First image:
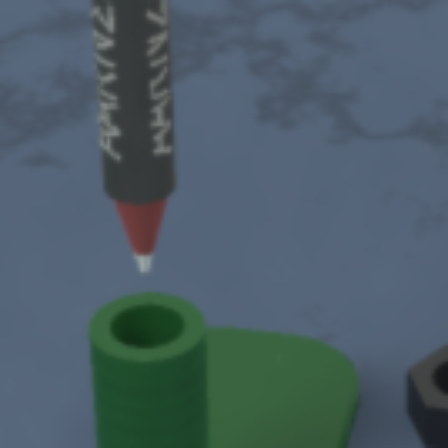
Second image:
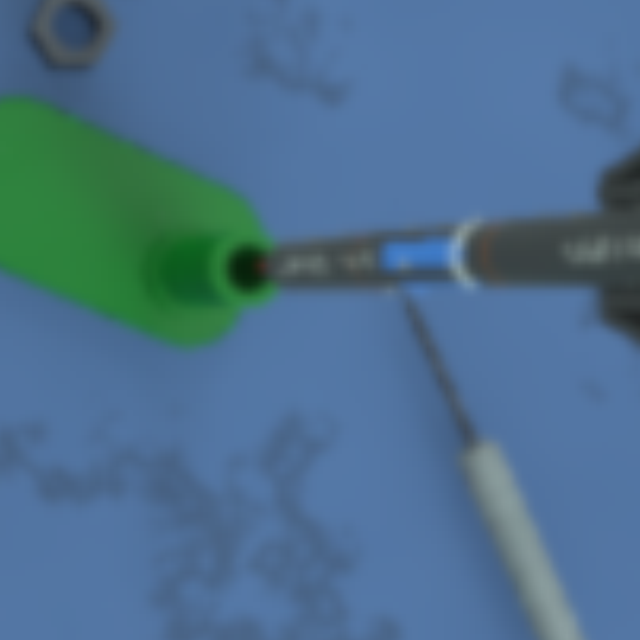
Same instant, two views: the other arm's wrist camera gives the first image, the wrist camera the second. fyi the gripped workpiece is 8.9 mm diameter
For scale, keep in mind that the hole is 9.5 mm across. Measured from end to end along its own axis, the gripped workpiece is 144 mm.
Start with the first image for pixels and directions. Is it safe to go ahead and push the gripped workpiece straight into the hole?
Yes. It's lined up and straight, so guide it straight in.
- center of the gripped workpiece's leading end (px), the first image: (144, 270)
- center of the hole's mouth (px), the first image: (147, 326)
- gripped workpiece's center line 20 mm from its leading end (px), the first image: (137, 135)
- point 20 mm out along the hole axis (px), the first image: (140, 195)
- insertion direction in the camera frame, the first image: [-0.03, 0.83, 0.56]
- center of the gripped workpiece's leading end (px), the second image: (264, 267)
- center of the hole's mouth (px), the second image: (248, 268)
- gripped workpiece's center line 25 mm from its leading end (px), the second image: (315, 264)
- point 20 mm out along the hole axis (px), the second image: (286, 266)
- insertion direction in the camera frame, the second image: [-0.29, -0.01, 0.96]
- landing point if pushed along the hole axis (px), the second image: (248, 268)
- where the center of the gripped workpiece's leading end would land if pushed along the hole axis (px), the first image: (147, 326)

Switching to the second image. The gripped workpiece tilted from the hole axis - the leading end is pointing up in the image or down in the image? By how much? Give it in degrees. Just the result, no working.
0 degrees
